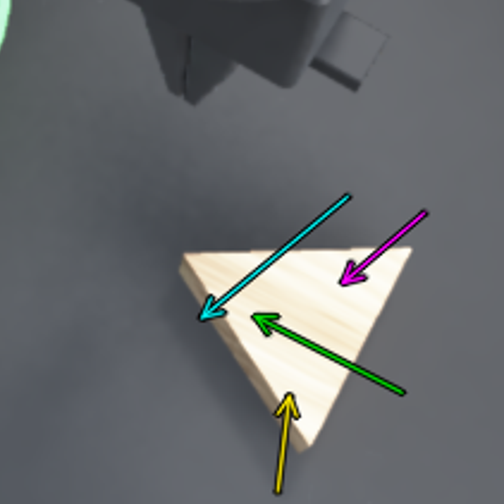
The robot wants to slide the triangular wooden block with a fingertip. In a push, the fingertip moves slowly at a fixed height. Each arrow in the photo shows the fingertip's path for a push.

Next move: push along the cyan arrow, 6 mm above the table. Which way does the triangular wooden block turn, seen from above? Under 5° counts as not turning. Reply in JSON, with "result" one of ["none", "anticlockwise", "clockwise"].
{"result": "anticlockwise"}
